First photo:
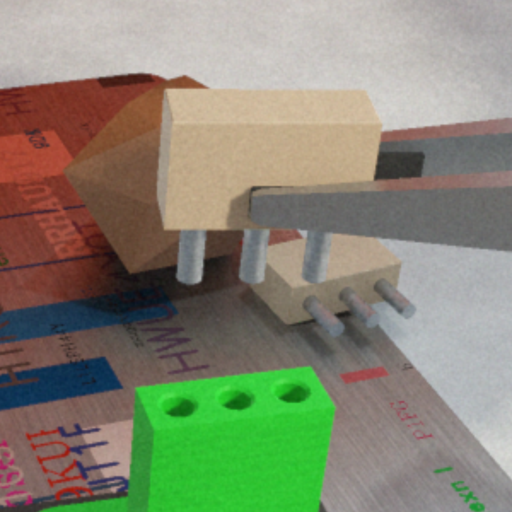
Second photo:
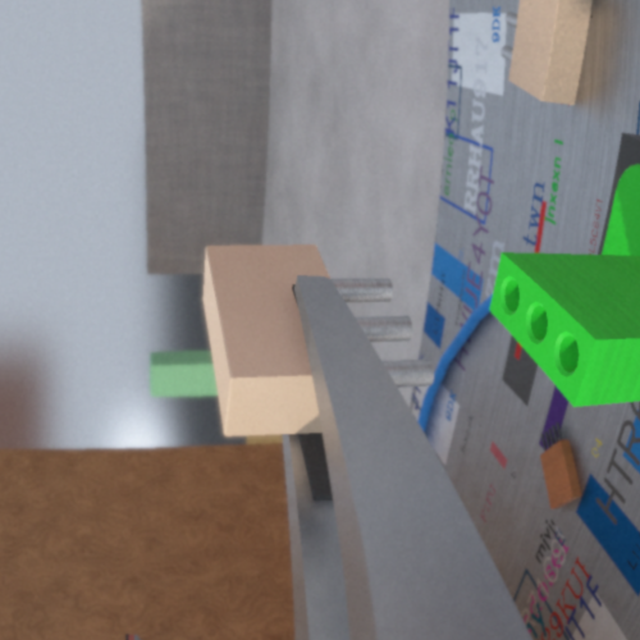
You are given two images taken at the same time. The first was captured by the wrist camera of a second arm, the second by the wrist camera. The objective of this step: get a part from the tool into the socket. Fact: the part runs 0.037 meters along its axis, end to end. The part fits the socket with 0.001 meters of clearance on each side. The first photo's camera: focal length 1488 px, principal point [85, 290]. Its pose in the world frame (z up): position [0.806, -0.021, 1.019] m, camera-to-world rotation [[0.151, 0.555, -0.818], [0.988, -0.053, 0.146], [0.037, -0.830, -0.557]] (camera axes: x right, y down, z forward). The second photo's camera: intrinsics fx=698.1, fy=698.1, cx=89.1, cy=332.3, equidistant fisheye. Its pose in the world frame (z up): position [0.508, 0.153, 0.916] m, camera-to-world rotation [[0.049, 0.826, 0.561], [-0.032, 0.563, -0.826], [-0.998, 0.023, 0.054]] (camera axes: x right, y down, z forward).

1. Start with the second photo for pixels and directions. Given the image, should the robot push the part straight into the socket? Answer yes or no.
No. Turn the part 10° counterclockwise, as seen from its back end. Then guide it straight in.
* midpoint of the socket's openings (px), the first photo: [235, 397]
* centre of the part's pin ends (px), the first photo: [251, 277]
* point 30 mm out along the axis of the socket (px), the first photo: [249, 273]
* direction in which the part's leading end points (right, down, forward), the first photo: [-0.04, 0.83, 0.56]
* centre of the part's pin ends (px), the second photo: [407, 328]
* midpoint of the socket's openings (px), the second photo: [536, 322]
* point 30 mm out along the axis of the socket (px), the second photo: [404, 325]
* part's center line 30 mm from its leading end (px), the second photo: [251, 332]
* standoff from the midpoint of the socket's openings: 29.4 mm
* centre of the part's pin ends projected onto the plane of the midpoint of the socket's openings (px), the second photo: [536, 325]
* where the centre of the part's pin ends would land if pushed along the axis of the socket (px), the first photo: [237, 398]
